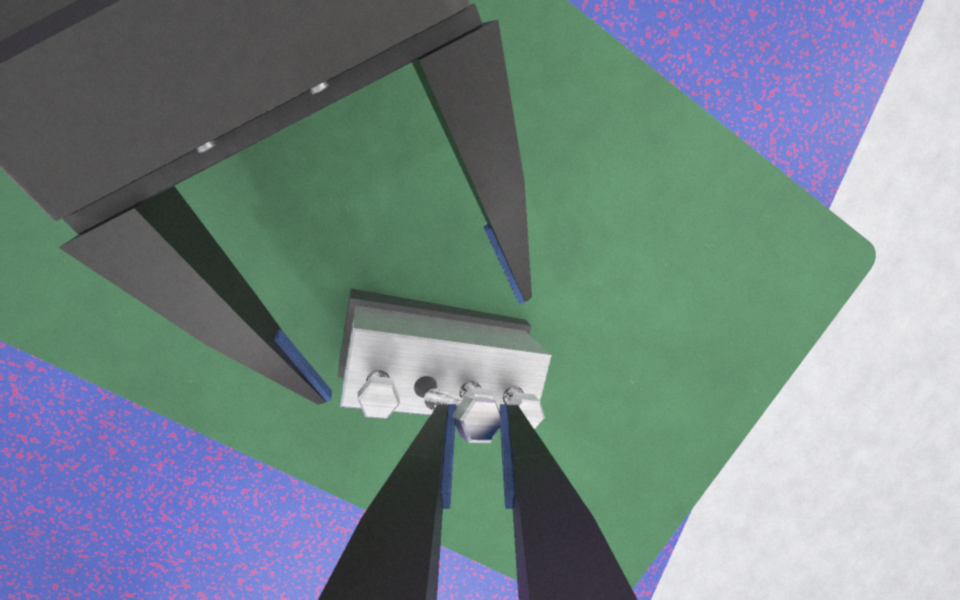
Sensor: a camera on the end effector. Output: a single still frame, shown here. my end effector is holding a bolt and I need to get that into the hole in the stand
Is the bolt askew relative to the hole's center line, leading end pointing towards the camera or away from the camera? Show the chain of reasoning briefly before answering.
Leading end at x=433, y=398
30 mm back along its center line: x=466, y=413
If it were straight, that would be at x=445, y=439
The difference has a component of 15.0 px towards the camera
At about 2.85 px/mm, that's 15.0 / 2.85 = 5.3 mm
Its rear end leans asin(5.3 / 30) = 10° that way, so its leading end points away from the camera
So: away
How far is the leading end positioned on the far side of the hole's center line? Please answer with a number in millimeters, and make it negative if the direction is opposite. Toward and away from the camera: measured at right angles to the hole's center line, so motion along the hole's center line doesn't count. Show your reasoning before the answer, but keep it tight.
Leading end at x=433, y=398, hole at x=425, y=387
Gap along the axis ≈ 4.6 mm
Pushed straight in, it lands at x=431, y=393
Its miss has a component of 8.4 px away from the camera
Scale that way ≈ 2.41 px/mm
Offset = 8.4 / 2.41 = 3.5 mm
So: 3.5
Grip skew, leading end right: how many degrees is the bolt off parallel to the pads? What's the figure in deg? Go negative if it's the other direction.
-25
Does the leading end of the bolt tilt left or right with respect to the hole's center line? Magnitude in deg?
16° left
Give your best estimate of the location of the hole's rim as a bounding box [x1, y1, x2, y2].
[413, 375, 437, 398]
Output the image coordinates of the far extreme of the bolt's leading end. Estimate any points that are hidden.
x=436, y=408
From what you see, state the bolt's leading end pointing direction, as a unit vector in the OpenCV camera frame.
[-0.43, 0.03, 0.90]
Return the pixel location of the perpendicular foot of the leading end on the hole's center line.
x=427, y=391
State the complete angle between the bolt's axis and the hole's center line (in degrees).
19
